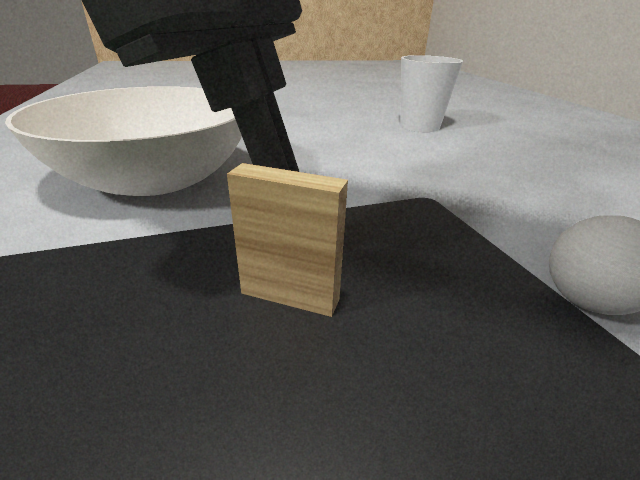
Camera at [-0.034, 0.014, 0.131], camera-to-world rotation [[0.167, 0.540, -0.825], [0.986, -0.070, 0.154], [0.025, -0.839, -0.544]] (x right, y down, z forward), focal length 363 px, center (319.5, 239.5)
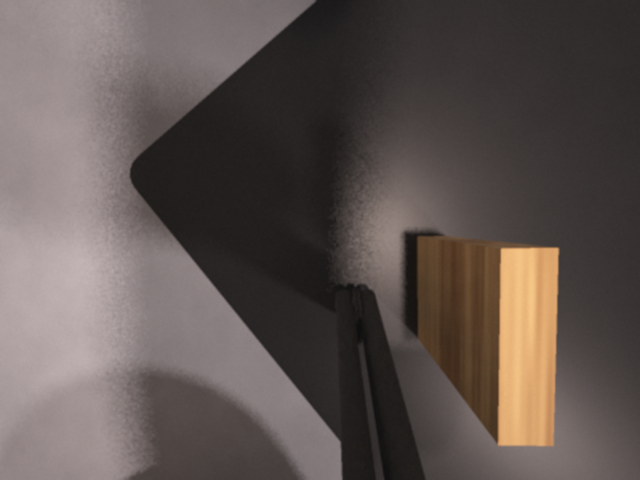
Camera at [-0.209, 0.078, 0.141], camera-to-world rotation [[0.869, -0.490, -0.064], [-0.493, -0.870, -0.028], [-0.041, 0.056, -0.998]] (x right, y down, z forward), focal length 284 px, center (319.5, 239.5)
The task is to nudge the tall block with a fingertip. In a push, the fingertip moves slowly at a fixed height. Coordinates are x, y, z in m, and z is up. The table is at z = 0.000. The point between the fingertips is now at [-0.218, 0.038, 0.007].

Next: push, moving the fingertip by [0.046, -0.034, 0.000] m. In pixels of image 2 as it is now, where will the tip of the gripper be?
[475, 321]

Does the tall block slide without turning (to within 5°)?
No.

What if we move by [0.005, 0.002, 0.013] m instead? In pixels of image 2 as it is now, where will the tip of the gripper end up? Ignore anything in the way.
[364, 305]
